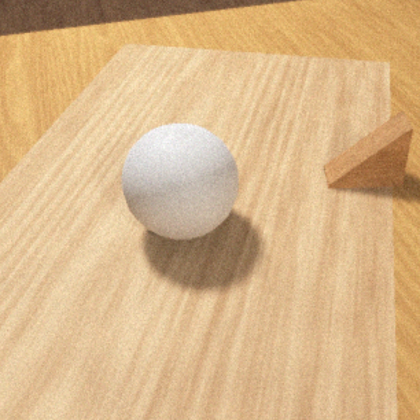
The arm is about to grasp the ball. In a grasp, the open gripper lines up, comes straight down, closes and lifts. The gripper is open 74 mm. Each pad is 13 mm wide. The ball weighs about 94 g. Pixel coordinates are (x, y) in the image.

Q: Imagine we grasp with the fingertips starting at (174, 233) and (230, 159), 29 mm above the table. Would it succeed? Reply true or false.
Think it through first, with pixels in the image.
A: Way in: clear.
The fingers overlap it by 36 mm from their tips.
Width at the pads: 63 mm
Once gripped, the pads press on it about 20° from head-on.
Weight: about 94 g
Center of mass: (181, 181), 15 mm horizontally from the middle of where it's gripped
The pads can hold that.
Answer: true
